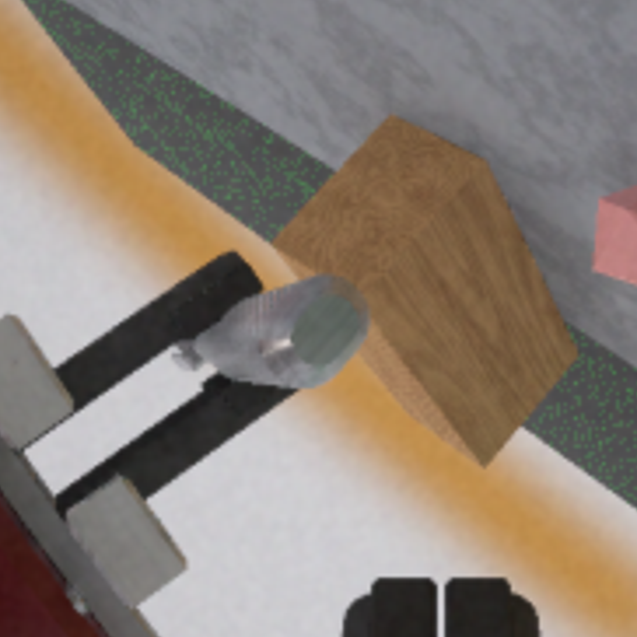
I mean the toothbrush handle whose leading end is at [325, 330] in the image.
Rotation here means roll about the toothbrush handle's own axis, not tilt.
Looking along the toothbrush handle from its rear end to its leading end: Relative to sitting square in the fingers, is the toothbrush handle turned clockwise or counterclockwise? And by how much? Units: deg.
clockwise, 13.9°
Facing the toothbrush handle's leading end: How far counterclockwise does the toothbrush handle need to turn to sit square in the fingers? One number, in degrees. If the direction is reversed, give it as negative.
-13.9
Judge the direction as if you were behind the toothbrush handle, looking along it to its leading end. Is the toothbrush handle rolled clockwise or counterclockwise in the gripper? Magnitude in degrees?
clockwise, 13.9°
